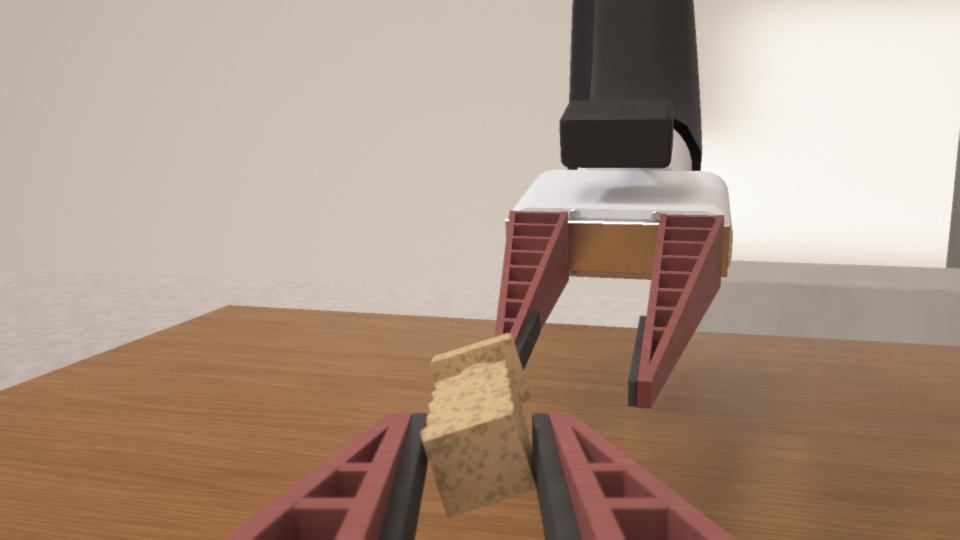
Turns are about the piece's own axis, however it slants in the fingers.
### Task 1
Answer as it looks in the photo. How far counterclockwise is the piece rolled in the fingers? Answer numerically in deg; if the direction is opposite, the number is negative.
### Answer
18
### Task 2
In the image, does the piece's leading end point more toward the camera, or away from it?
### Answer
away
